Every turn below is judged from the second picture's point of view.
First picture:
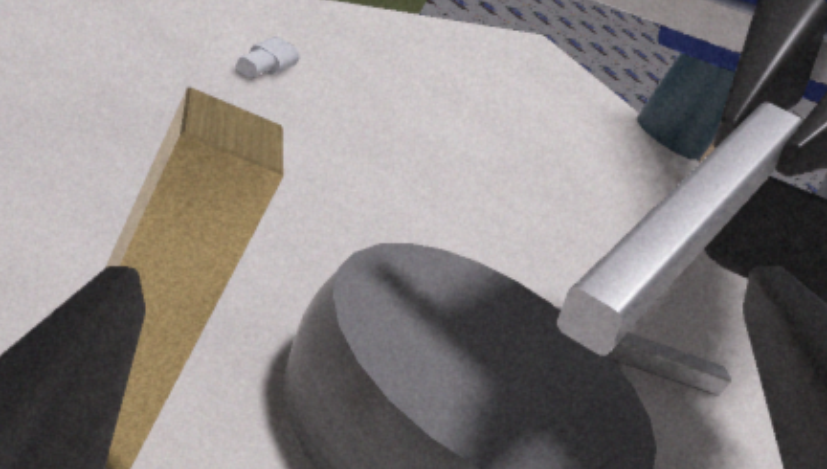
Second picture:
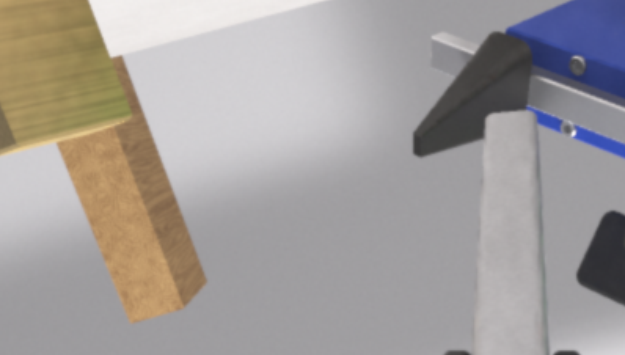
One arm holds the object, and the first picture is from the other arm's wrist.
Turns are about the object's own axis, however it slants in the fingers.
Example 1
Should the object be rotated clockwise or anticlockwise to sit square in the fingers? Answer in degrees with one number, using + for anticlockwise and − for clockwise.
-6
